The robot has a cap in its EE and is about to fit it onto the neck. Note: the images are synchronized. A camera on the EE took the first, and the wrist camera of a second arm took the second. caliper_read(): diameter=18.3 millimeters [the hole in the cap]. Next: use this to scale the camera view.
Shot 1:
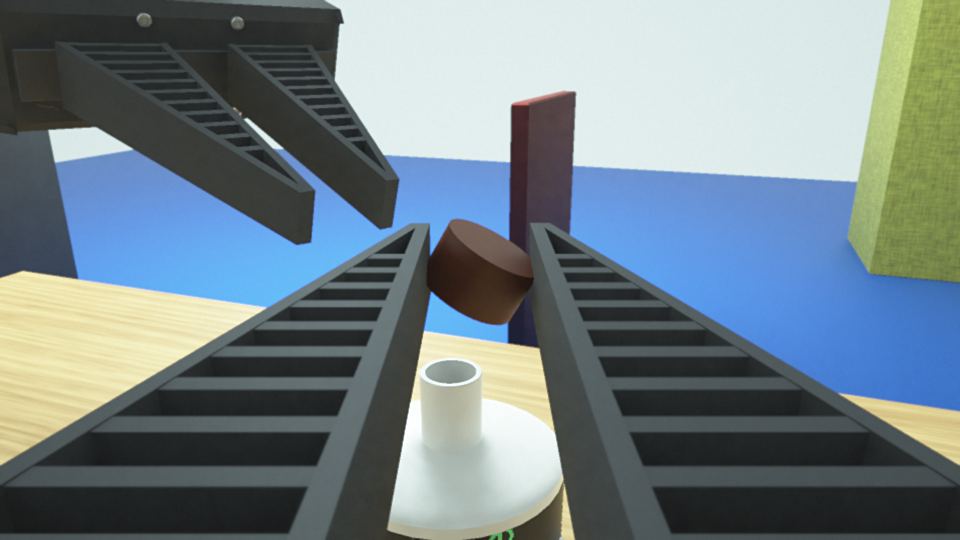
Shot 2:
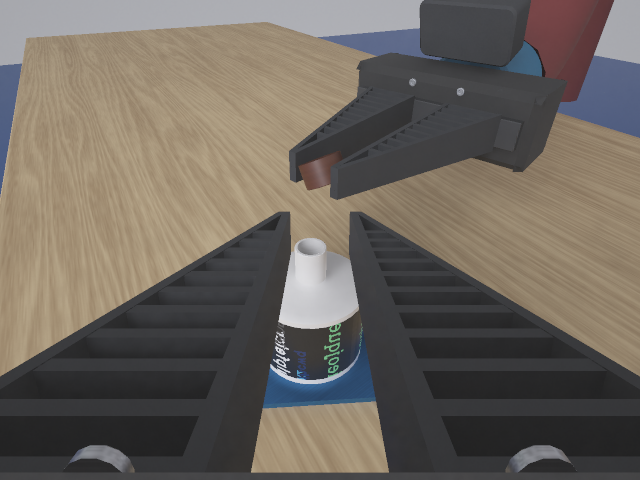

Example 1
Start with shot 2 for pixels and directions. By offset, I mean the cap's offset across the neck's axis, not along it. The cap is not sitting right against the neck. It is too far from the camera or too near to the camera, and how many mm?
Too far from the camera, by 17 mm.
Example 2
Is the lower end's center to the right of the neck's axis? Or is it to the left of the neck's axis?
right
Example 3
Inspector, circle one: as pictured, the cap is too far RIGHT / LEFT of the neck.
Right
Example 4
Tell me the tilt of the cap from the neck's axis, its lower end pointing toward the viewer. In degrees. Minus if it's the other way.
22
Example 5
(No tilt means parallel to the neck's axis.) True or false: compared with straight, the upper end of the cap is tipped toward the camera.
False
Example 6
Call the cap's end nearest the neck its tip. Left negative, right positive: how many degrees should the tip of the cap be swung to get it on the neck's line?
-20°
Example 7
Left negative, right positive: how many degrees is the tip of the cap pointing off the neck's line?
20°
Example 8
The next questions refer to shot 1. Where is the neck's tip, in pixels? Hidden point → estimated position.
(450, 371)
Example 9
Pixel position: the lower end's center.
(465, 295)
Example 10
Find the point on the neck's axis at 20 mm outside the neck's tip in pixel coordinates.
(449, 299)
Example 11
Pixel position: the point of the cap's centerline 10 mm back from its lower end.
(488, 257)
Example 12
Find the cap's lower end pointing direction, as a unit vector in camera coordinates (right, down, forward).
[-0.49, 0.81, 0.31]
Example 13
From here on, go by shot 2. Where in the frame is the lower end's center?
(327, 182)
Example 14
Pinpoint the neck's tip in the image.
(310, 246)
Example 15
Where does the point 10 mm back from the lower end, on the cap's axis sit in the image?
(321, 163)
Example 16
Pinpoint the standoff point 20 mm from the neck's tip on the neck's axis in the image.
(310, 213)
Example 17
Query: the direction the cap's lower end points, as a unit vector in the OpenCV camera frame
[0.34, 0.91, 0.22]
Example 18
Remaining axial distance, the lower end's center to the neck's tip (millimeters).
28 mm
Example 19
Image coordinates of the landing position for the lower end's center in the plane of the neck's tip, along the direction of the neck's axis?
(326, 228)
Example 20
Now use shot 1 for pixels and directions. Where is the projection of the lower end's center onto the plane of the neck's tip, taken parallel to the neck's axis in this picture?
(466, 407)
